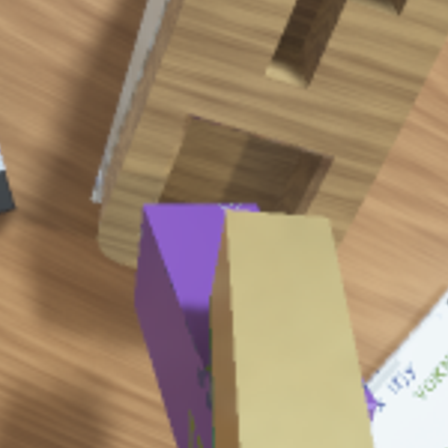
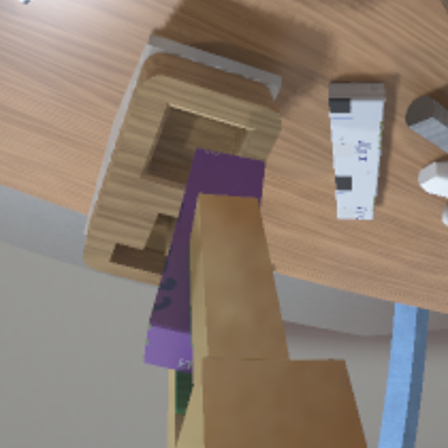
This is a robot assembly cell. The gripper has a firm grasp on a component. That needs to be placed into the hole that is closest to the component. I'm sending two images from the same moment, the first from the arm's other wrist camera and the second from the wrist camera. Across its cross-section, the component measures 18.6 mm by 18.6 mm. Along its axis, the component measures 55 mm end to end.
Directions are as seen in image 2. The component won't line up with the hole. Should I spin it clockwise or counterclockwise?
Spin it 12° clockwise.
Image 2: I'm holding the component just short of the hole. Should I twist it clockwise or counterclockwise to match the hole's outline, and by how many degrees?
Clockwise, 12 degrees.
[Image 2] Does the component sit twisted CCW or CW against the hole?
It sits twisted 12° CCW.
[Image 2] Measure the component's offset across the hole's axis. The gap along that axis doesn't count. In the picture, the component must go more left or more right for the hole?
More left
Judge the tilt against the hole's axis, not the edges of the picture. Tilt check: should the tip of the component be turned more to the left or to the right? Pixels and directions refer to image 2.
left
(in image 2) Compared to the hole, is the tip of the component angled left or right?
Right.
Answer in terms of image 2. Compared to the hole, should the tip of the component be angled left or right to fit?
Left.
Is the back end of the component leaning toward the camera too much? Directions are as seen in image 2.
No
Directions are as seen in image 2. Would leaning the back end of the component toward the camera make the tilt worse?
No
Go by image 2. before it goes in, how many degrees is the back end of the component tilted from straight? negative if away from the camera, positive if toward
-8°
